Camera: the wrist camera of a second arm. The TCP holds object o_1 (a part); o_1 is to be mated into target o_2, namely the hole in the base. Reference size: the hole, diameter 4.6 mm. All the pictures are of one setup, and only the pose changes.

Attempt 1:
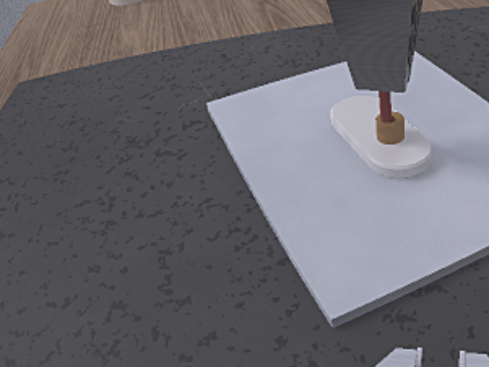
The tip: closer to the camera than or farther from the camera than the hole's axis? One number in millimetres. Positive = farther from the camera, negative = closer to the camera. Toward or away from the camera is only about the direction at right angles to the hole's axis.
-1.5
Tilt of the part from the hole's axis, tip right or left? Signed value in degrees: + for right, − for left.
1
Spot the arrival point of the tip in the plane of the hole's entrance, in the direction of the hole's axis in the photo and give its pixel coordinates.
[386, 121]

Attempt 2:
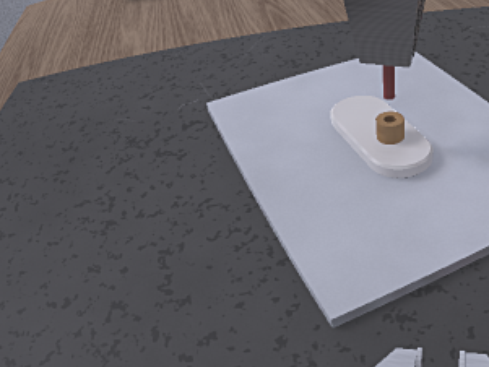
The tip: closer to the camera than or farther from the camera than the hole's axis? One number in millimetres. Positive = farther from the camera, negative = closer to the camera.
-0.2
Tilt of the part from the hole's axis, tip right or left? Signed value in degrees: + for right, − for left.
0
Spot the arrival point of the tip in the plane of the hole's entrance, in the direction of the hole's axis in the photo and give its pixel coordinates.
[390, 119]

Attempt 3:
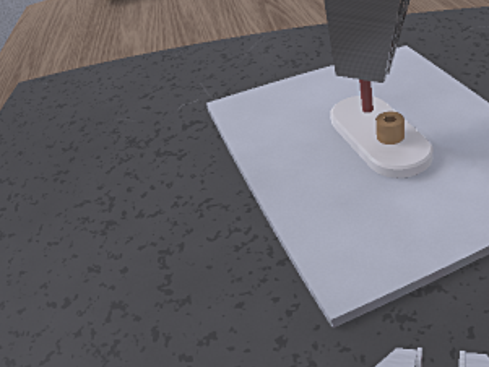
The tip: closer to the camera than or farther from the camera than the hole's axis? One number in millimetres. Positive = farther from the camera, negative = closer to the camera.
2.9
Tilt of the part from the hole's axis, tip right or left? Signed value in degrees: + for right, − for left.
2
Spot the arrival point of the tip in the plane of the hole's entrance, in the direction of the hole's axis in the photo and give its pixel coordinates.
[368, 115]

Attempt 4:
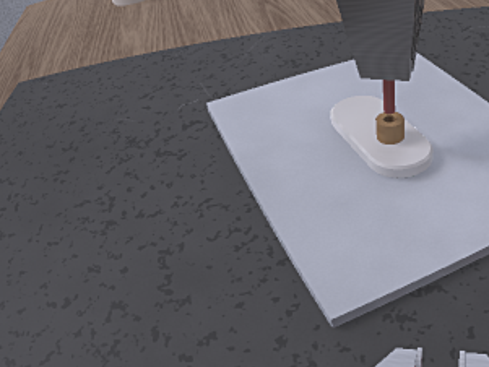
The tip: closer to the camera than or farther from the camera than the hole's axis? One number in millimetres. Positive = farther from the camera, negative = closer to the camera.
0.0
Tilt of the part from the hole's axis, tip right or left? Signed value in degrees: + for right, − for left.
0
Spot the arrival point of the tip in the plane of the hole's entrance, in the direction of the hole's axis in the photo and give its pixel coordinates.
[389, 118]

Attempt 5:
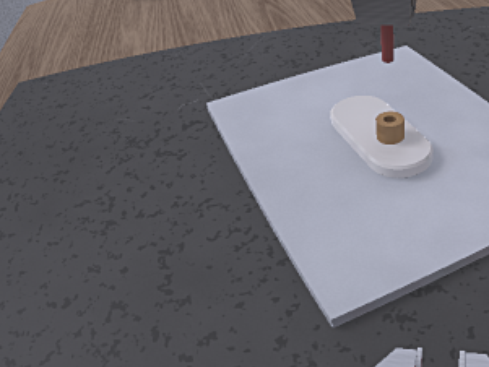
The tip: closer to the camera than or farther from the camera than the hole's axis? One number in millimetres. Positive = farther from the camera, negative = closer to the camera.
0.0
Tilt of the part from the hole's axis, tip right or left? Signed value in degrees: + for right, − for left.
0
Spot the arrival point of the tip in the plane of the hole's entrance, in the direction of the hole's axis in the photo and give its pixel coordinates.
[389, 118]

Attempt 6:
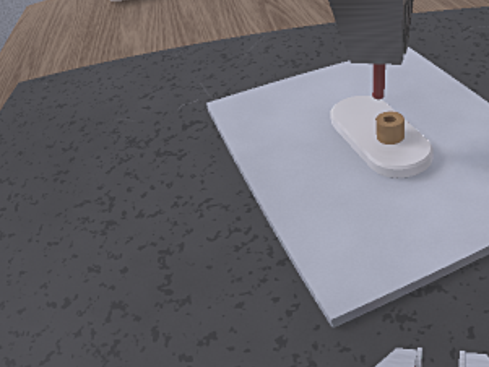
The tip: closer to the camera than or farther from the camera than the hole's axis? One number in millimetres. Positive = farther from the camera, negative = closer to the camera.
-3.6
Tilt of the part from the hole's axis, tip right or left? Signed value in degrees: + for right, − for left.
-4
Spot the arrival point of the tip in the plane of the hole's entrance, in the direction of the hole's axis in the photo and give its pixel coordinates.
[379, 124]

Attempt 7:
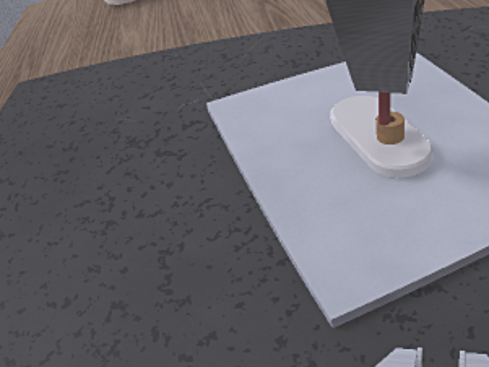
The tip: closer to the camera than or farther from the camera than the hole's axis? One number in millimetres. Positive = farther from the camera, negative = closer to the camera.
-8.9
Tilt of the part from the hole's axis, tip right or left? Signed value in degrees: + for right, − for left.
-3
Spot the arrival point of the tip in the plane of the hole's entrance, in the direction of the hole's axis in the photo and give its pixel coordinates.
[384, 132]

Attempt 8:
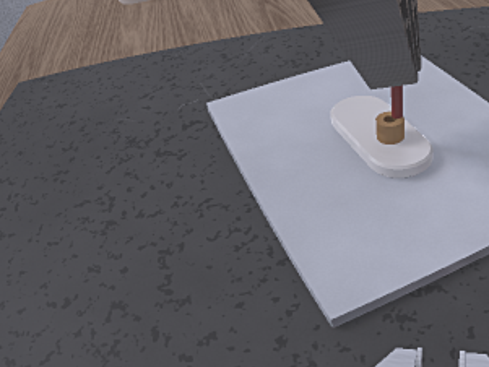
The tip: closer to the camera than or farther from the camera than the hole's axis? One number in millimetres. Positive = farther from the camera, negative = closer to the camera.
1.4
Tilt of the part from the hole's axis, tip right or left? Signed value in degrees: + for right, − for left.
0
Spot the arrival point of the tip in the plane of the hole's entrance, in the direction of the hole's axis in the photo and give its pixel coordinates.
[397, 116]
